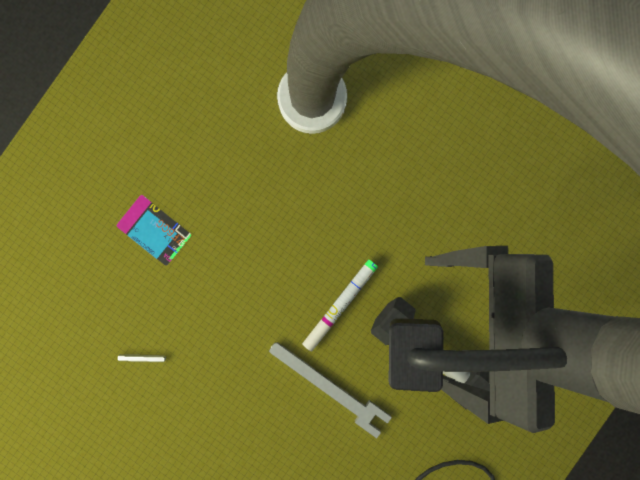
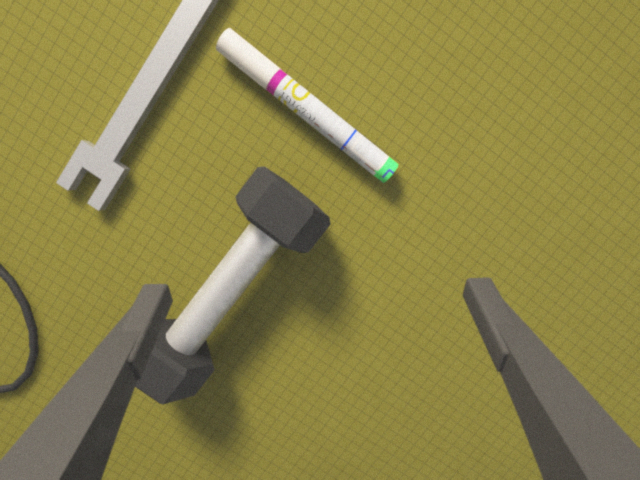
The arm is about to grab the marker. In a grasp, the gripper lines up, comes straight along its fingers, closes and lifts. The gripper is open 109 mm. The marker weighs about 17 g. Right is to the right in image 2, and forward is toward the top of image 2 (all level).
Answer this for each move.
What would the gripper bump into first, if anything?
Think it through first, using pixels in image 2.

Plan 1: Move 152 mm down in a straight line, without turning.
Path of the gripper's tip: (317, 289) to (316, 231)
Height above the table: 142 mm to -11 mm
After 110 mm, a finger hits the dumbbell at (232, 248).
Answer: The dumbbell
